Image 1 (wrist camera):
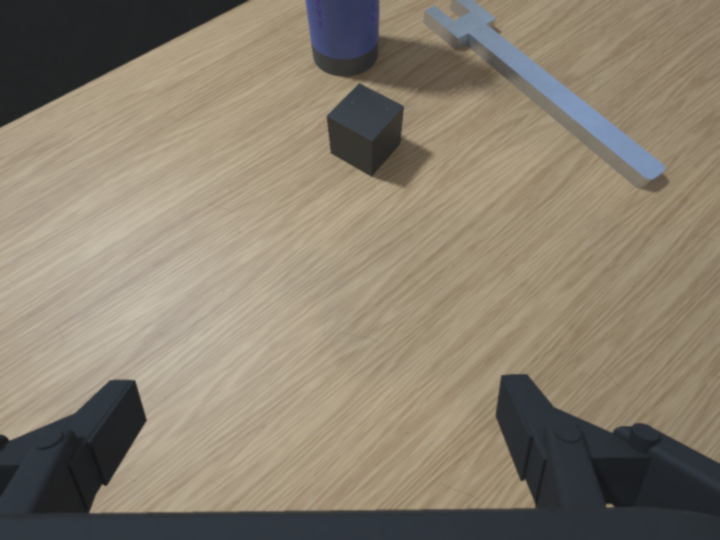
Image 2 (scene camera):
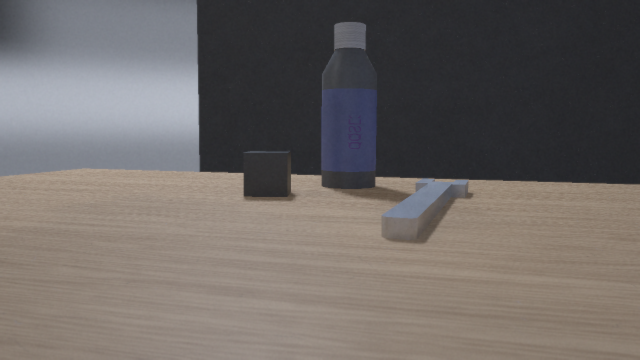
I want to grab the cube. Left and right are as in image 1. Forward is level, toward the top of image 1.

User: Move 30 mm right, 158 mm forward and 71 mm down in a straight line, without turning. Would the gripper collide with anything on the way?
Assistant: No
